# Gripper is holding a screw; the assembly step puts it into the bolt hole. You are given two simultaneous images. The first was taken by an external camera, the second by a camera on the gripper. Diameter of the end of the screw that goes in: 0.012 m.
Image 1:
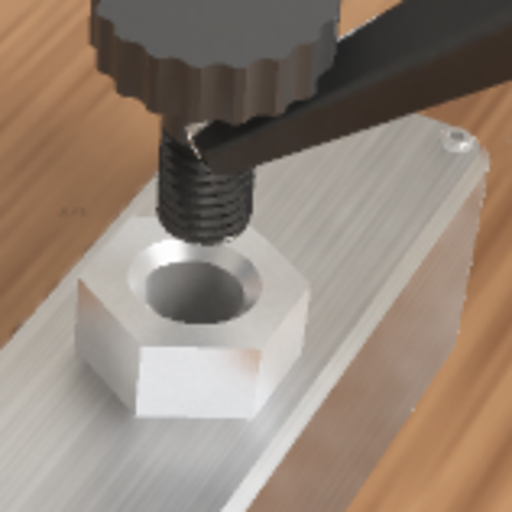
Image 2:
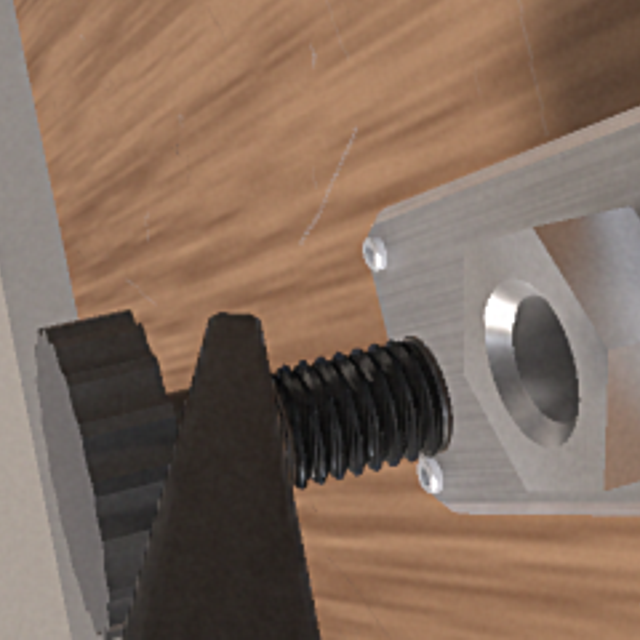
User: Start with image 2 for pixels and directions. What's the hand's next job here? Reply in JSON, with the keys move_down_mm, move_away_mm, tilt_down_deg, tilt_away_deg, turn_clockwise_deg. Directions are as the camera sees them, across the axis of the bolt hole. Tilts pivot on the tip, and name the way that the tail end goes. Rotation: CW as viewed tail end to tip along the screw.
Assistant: {"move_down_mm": -0.5, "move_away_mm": -0.7, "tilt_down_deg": 0, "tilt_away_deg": -6, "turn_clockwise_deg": 0}
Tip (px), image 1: [204, 215]
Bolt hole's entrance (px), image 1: [194, 280]
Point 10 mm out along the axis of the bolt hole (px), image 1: [201, 219]
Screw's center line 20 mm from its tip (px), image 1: [210, 94]
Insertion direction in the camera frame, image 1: [-0.02, 0.81, 0.59]
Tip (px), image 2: [429, 393]
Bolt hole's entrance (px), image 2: [530, 362]
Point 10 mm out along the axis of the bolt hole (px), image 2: [443, 384]
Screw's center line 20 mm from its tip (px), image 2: [237, 440]
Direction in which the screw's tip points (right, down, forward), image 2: [0.96, -0.17, 0.24]
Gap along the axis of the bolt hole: 11 mm
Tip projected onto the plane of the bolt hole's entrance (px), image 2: [528, 369]
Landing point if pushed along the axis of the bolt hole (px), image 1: [196, 285]
